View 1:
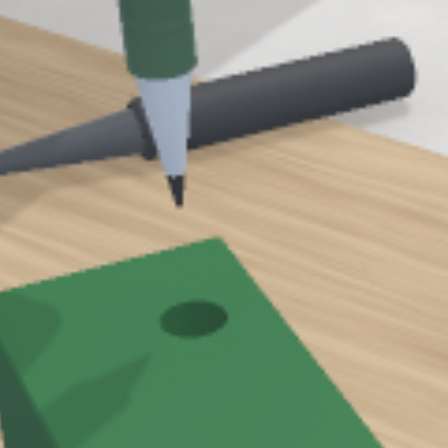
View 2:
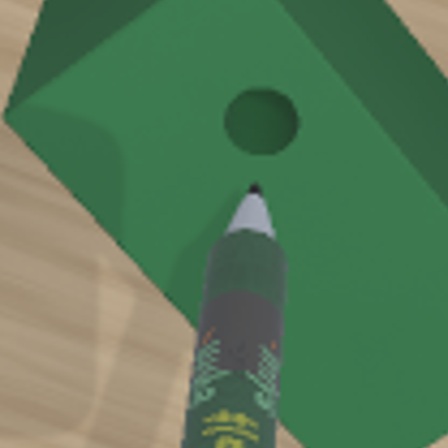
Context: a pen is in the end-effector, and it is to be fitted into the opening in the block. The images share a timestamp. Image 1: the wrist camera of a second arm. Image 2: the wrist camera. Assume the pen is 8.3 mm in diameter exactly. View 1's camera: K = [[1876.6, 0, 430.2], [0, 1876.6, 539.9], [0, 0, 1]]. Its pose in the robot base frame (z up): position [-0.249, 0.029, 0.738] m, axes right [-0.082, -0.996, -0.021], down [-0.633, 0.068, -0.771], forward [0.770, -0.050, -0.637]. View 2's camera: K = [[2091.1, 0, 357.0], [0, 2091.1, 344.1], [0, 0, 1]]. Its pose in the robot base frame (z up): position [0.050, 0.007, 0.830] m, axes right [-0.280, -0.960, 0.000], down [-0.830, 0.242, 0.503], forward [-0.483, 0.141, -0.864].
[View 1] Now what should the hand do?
It's lined up and straight, so slide it straight in.
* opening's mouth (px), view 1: (193, 319)
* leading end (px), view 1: (179, 205)
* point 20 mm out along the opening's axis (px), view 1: (176, 180)
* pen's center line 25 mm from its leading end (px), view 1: (155, 12)
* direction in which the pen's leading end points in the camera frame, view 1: [0.02, 0.77, 0.64]
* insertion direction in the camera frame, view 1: [0.02, 0.77, 0.64]
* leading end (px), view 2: (255, 185)
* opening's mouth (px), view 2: (261, 122)
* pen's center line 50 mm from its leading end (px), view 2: (230, 430)
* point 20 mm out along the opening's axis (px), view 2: (254, 197)
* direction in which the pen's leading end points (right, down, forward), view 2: [0.00, -0.50, 0.87]
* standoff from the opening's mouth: 16.6 mm
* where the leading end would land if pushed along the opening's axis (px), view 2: (261, 123)
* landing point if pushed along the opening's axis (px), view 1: (193, 319)
